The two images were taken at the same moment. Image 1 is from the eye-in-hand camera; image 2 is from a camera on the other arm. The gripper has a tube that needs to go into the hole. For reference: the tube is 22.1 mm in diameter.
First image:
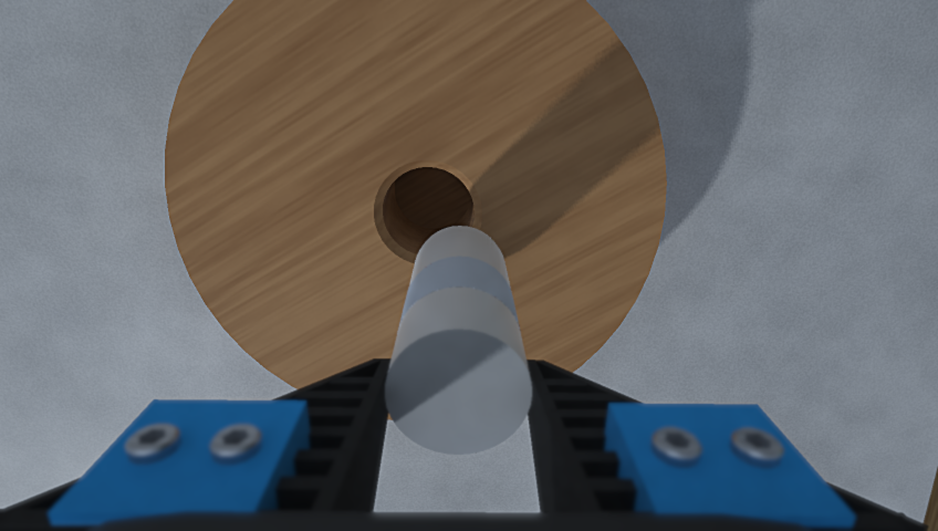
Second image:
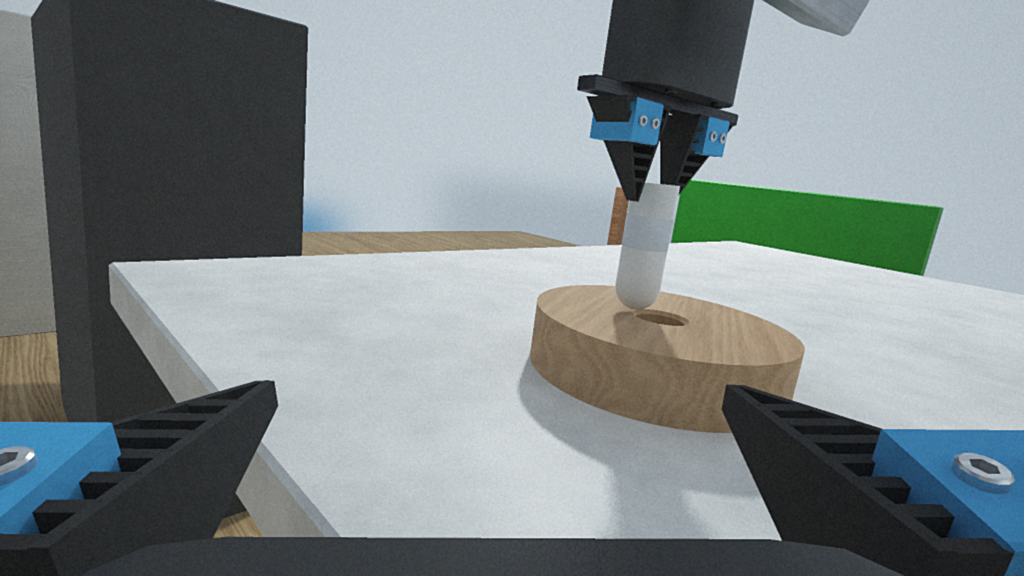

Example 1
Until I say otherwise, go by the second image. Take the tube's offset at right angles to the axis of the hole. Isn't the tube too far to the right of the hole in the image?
No

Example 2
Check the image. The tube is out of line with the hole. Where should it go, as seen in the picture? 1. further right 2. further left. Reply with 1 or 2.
1
